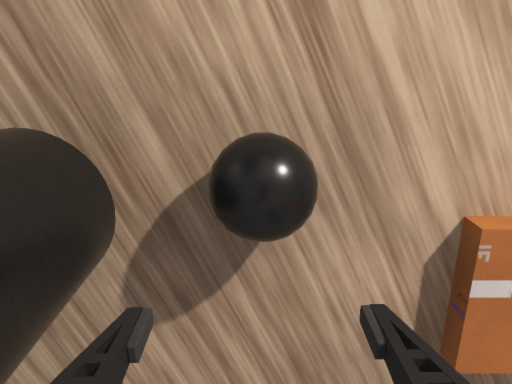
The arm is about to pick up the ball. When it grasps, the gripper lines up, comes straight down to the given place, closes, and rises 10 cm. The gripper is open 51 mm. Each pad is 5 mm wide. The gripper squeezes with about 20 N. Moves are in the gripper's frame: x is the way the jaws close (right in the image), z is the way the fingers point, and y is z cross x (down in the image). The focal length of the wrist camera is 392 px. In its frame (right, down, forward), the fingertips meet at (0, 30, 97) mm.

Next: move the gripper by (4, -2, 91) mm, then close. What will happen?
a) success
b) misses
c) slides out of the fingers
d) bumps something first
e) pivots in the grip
a
